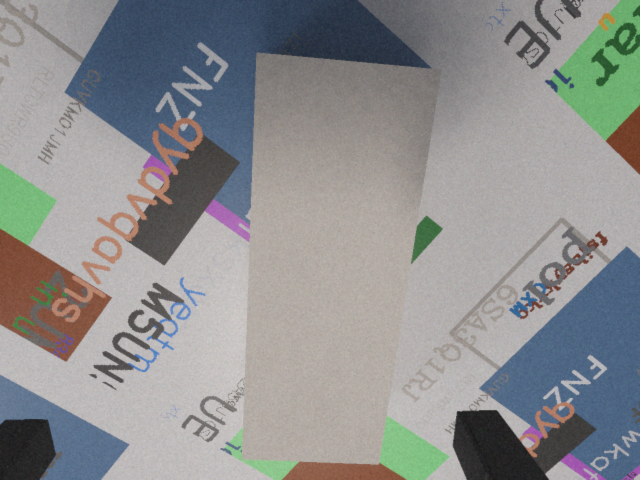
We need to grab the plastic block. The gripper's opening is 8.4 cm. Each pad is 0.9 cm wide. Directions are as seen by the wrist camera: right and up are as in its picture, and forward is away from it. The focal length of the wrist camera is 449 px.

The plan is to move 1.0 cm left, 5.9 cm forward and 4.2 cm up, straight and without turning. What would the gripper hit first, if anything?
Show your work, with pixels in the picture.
Path of the gripper's tip: [256, 432] to [253, 235]
Height above the table: 9.2 cm to 2.3 cm
After 6.4 cm, a finger hits the plastic block at [384, 238].
Answer: The plastic block

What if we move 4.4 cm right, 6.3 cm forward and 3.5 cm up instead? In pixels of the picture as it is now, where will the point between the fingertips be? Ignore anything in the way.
[407, 255]

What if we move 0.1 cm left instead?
[252, 432]
